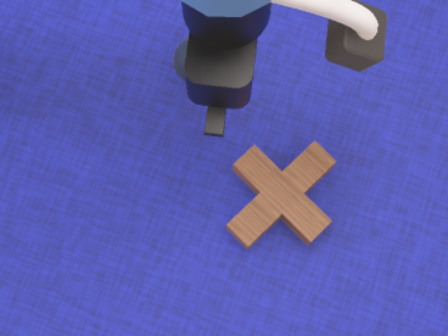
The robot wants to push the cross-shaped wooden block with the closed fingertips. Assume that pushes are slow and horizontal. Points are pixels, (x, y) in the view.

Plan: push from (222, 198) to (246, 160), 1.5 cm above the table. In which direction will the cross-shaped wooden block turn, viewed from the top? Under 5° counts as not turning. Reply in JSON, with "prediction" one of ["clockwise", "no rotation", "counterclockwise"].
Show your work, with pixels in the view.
In the view, it goes mostly up.
The center of mass is at (281, 195).
The push's line passes left of the center of mass.
Pushing up, left of the center of mass, turns it clockwise.
Answer: {"prediction": "clockwise"}
